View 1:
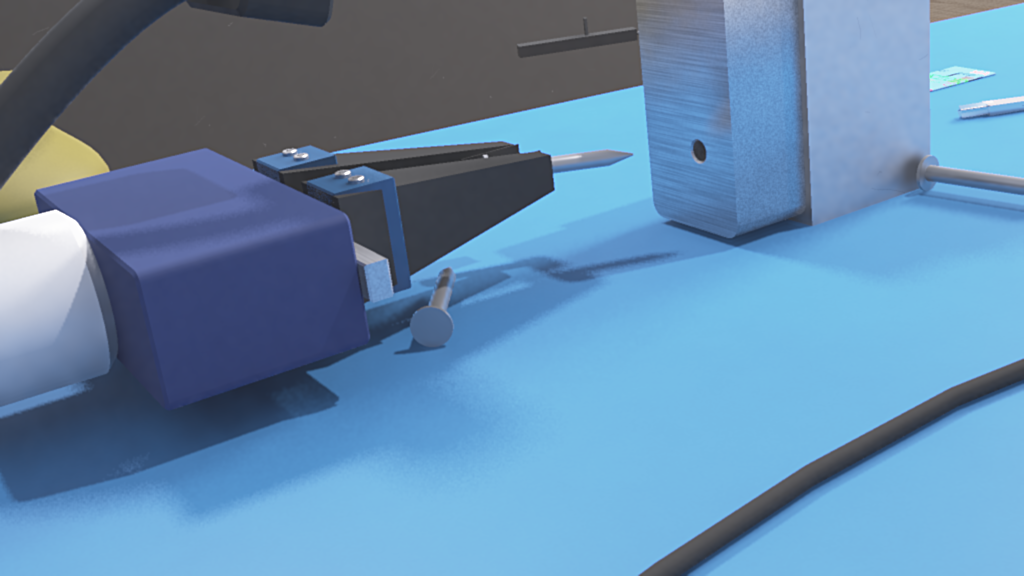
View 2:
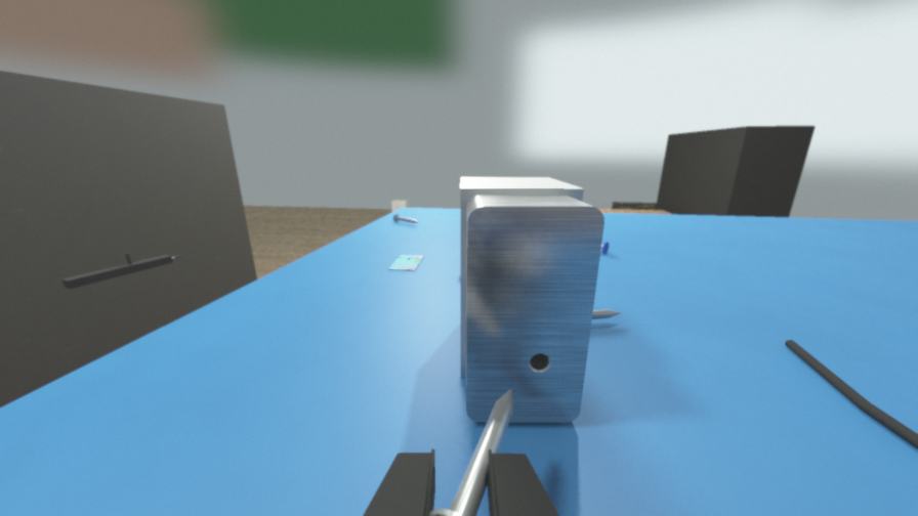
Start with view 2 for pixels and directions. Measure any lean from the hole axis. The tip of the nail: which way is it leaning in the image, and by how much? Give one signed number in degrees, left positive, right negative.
-20°

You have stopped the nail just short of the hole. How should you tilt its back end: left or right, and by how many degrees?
Right, 20°

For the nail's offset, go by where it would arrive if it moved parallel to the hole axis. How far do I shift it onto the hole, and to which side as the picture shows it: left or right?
10.8 mm to the right

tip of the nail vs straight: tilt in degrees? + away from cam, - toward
+8°

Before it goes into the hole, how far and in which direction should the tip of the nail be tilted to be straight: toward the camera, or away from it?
8° toward the camera

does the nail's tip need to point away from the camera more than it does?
no

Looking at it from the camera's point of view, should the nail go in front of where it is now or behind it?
behind

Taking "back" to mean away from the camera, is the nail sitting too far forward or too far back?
too far forward

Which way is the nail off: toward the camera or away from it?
Toward the camera, 4.1 mm.
